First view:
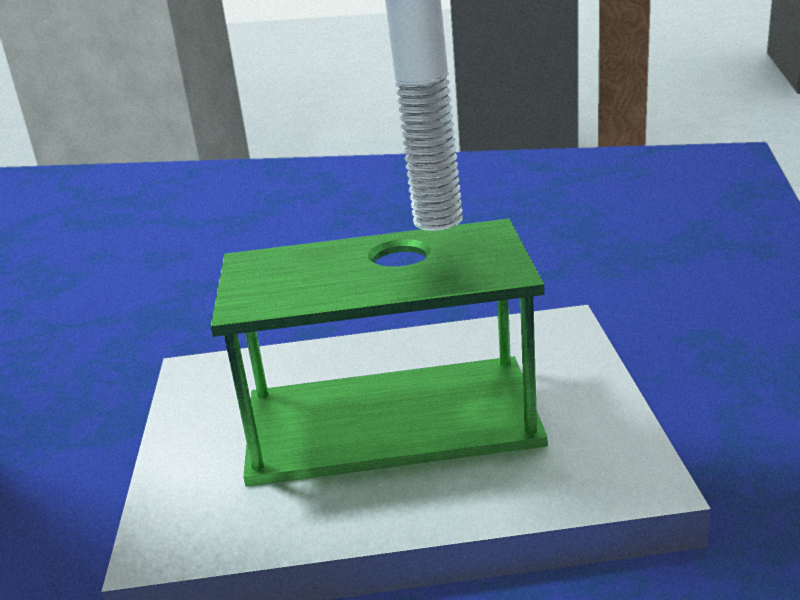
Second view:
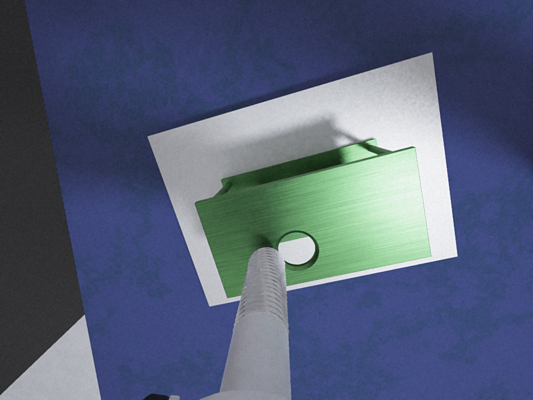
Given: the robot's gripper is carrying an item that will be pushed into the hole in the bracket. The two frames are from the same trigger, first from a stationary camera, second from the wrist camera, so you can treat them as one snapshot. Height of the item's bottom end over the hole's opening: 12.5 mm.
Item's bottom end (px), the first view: x=438, y=220
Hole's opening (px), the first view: x=399, y=252
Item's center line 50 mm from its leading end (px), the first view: x=424, y=96
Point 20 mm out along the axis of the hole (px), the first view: x=394, y=206
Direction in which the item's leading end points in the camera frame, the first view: [0.13, 0.87, 0.48]
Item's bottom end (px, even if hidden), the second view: x=266, y=263
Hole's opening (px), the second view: x=296, y=251
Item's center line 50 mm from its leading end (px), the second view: x=261, y=322
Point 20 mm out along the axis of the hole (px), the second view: x=297, y=267
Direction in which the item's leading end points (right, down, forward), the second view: [0.04, -0.24, 0.97]
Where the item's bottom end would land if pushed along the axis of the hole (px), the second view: x=268, y=253
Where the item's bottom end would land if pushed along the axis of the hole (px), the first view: x=440, y=250
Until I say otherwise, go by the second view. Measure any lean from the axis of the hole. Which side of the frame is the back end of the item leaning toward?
Right
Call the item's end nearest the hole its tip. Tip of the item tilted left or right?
Left
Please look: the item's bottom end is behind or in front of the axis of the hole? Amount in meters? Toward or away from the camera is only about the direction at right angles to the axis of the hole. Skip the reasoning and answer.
Behind, 0.0023 m
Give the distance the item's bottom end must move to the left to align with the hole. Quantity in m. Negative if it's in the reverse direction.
-0.0163
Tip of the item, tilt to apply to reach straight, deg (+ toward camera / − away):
2°
